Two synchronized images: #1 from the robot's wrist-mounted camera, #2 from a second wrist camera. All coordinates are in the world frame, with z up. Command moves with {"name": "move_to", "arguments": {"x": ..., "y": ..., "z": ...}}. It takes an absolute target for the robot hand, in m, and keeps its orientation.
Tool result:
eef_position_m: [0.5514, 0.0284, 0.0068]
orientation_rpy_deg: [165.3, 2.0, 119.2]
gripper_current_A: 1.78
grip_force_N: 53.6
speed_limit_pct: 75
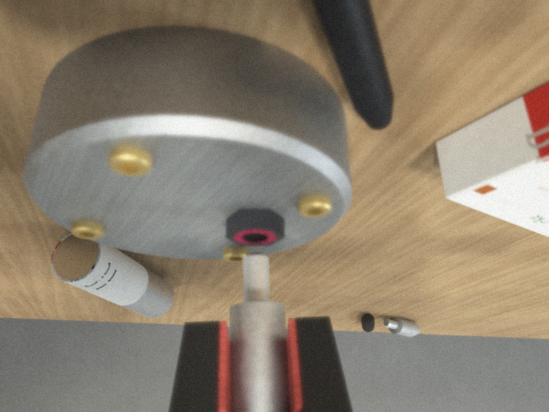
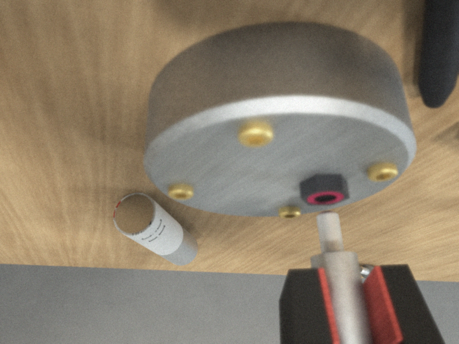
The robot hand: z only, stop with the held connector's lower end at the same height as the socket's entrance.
{"name": "move_to", "arguments": {"x": 0.5514, "y": 0.0284, "z": 0.0030}}
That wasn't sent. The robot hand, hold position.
{"name": "move_to", "arguments": {"x": 0.5514, "y": 0.0284, "z": 0.0068}}
